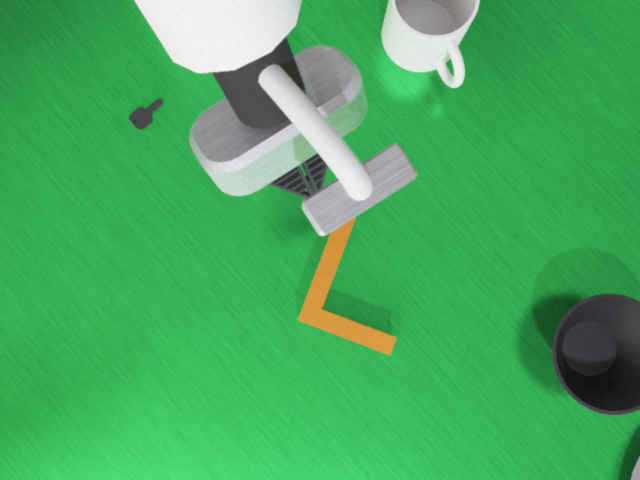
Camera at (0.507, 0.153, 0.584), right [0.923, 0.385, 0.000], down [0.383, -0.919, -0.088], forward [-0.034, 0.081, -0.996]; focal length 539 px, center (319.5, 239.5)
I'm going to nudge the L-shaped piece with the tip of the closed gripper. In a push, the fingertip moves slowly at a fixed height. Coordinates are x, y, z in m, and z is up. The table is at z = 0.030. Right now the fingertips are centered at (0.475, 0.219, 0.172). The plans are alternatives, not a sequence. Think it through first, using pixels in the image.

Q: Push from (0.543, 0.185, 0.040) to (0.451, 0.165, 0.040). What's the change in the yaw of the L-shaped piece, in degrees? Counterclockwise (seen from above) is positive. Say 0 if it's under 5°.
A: Center of mass: (339, 285)
Path: (365, 272) to (273, 256)
Looking along the push, its line passes 0.017 m right of the center of mass.
Pushing on the right turns it counterclockwise.
Answer: 37

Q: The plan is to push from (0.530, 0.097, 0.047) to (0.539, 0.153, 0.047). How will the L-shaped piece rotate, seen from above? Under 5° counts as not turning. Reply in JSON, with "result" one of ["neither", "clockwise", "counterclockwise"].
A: Center of mass: (339, 285)
Path: (319, 349) to (349, 300)
Looking along the push, its line passes 0.017 m right of the center of mass.
Pushing on the right turns it counterclockwise.
Answer: {"result": "counterclockwise"}

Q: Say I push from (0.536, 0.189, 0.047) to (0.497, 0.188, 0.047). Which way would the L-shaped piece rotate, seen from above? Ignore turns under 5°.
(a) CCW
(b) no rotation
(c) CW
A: Center of mass: (339, 285)
Path: (360, 265) to (323, 251)
Looking along the push, its line passes 0.026 m right of the center of mass.
Pushing on the right turns it counterclockwise.
Answer: a

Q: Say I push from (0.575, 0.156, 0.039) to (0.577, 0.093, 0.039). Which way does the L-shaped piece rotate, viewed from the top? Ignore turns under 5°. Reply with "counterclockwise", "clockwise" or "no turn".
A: Center of mass: (339, 285)
Path: (384, 311) to (361, 371)
Looking along the push, its line passes 0.051 m left of the center of mass.
Pushing on the left turns it clockwise.
Answer: clockwise

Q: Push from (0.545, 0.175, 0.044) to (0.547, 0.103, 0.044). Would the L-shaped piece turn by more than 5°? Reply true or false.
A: Center of mass: (339, 285)
Path: (363, 282) to (338, 350)
Looking along the push, its line passes 0.021 m left of the center of mass.
Pushing on the left turns it clockwise.
Answer: true

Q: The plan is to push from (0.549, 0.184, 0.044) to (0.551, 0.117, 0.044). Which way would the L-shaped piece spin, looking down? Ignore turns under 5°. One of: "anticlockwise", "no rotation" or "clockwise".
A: Center of mass: (339, 285)
Path: (370, 275) to (347, 339)
Looking along the push, its line passes 0.026 m left of the center of mass.
Pushing on the left turns it clockwise.
Answer: clockwise

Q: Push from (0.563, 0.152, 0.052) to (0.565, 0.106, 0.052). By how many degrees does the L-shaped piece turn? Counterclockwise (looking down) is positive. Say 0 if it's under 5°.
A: Center of mass: (339, 285)
Path: (372, 310) to (356, 355)
Looking along the push, its line passes 0.039 m left of the center of mass.
Pushing on the left turns it clockwise.
Answer: -18
